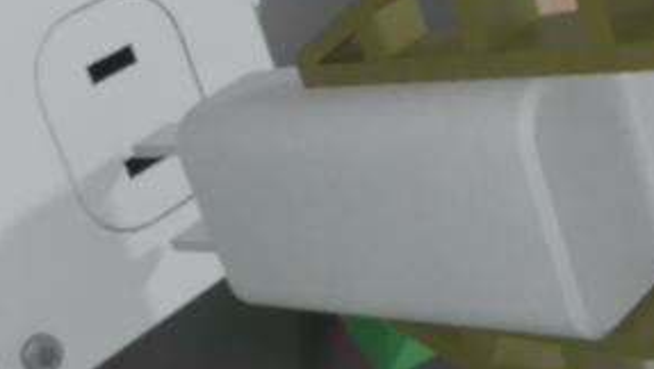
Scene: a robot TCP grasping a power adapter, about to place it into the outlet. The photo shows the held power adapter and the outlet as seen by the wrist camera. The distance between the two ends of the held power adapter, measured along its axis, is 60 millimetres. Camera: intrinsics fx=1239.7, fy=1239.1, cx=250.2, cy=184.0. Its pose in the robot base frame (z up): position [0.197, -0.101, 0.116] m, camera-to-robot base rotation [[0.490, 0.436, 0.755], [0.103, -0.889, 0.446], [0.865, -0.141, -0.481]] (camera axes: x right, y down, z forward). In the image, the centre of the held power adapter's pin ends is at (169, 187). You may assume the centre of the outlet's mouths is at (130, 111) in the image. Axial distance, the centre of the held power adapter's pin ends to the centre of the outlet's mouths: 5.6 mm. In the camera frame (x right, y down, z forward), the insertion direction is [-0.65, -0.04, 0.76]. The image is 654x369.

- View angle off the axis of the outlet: 35 deg
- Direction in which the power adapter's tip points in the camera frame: [-0.66, 0.00, 0.75]
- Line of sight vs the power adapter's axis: 38 deg
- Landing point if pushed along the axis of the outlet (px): (142, 185)
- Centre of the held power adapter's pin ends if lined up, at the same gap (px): (157, 111)
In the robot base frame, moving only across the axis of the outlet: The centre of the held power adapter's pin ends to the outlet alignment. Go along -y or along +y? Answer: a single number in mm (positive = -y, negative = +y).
-7.3
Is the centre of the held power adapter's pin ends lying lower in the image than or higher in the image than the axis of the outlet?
Lower
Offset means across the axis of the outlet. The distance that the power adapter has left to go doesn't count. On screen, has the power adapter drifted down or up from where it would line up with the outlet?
Down
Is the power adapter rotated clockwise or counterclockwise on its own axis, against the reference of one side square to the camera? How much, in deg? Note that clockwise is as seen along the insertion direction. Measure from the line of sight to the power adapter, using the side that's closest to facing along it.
Counterclockwise, 27 deg
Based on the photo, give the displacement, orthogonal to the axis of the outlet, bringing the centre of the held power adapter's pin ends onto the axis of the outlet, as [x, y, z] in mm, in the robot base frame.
[-5.8, 7.3, 0.9]
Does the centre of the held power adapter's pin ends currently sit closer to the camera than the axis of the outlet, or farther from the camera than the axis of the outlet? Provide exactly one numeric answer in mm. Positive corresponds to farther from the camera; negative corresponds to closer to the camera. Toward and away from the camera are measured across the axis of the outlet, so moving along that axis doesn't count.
2.0
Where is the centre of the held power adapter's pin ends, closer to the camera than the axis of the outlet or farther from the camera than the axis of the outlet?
Farther
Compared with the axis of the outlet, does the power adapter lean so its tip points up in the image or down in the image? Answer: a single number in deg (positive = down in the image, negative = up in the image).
2
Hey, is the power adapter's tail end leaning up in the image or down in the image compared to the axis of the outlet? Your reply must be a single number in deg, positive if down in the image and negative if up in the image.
-2
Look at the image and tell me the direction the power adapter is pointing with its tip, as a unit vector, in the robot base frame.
[0.24, 0.26, -0.93]
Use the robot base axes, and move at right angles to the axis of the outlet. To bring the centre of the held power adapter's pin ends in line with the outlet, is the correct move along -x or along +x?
-x
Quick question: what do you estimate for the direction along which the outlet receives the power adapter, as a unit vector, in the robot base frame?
[0.24, 0.30, -0.92]
